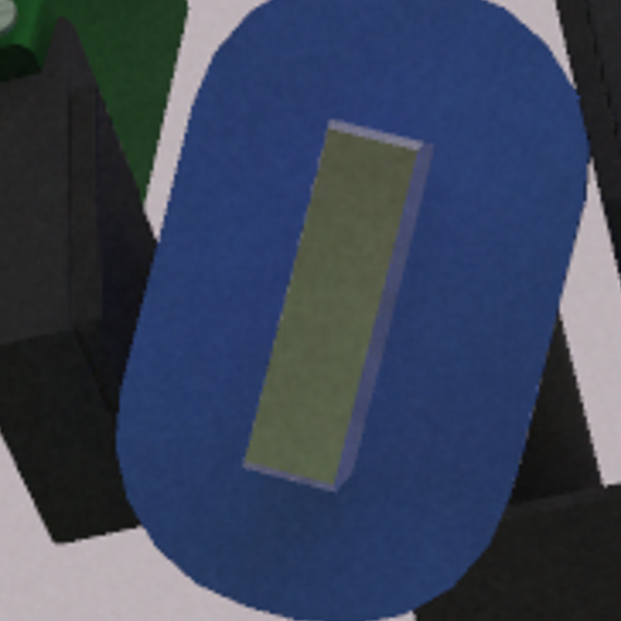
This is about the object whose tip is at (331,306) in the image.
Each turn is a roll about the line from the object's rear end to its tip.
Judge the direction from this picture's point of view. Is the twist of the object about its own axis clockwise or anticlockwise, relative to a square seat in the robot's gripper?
clockwise
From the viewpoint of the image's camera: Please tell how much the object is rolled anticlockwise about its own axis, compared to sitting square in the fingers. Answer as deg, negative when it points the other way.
-27
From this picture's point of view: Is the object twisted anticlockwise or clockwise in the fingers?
clockwise
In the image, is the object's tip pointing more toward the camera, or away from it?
toward
